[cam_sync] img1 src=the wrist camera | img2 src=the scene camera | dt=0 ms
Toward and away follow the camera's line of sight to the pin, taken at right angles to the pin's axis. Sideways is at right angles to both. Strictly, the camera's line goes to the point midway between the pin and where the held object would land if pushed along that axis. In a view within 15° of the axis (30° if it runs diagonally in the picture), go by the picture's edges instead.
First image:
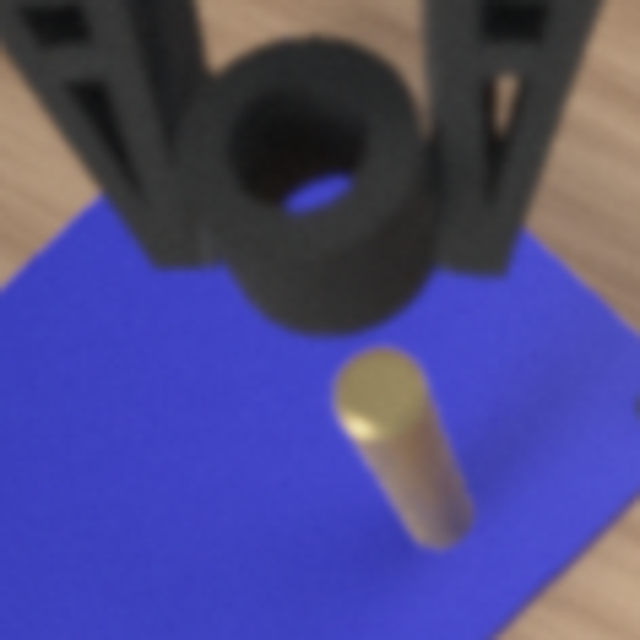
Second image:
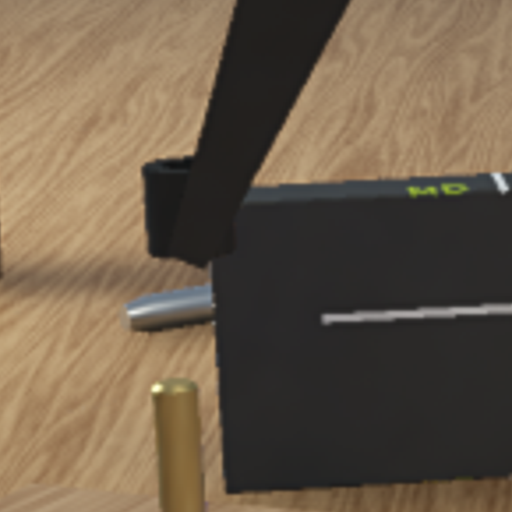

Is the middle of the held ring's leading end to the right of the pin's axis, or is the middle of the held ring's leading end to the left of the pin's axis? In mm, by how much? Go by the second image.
4.5 mm right
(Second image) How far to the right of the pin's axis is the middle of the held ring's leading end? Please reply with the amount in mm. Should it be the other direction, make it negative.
4.5
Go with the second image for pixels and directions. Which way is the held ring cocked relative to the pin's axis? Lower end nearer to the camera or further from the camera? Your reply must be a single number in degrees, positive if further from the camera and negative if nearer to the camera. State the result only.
0.0
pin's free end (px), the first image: [378, 389]
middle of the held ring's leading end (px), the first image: [336, 237]
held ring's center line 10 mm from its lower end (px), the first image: [310, 177]
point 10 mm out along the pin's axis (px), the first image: [360, 353]
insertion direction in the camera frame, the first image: [-0.02, 0.18, 0.98]
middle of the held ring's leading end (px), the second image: [192, 251]
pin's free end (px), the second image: [174, 382]
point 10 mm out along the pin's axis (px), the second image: [171, 326]
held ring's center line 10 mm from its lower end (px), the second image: [188, 193]
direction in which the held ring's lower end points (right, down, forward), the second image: [0.04, 0.94, 0.34]
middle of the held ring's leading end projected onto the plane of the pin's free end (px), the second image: [200, 380]
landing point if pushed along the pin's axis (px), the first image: [380, 339]
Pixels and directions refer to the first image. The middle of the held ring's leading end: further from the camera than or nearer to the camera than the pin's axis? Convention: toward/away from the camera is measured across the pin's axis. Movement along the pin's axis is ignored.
further
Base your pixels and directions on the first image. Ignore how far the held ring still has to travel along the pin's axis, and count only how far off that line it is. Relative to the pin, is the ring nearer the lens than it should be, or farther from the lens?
Farther
